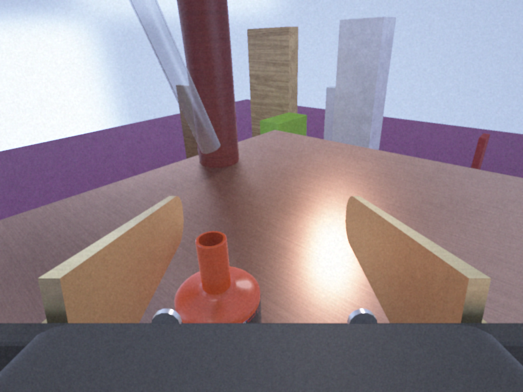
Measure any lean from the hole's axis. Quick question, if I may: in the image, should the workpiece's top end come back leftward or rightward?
It should come back 17° rightward.
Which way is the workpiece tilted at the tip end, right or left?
Right
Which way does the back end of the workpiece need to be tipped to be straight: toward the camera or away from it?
The back end needs to be tipped away from the camera.
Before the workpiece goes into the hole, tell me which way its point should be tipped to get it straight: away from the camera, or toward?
Toward
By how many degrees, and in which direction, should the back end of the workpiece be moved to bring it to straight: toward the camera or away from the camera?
5°, away from the camera
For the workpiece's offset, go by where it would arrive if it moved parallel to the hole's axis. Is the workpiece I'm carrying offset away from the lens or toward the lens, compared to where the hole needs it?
It's offset toward the lens.
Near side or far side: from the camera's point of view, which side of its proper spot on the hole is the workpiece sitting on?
Near side
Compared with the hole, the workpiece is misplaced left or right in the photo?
Right
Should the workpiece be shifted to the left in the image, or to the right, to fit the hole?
It should be shifted to the left.
